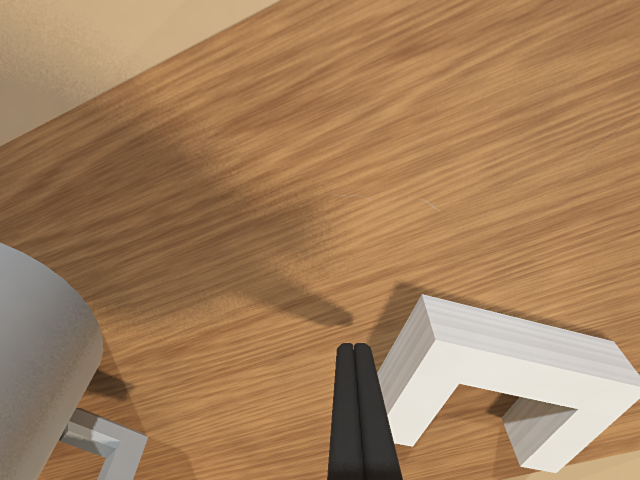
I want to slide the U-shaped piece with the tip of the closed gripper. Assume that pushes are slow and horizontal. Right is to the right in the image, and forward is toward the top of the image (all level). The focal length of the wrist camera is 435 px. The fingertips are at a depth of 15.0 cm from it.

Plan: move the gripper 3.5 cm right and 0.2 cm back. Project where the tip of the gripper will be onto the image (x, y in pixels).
(452, 352)

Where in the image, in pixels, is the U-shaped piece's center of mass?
(501, 380)

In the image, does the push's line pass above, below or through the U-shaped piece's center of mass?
Above it

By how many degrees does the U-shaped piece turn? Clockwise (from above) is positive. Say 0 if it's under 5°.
8

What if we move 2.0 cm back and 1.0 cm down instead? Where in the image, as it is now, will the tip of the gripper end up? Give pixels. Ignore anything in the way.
(349, 364)

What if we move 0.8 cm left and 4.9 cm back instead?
(327, 432)
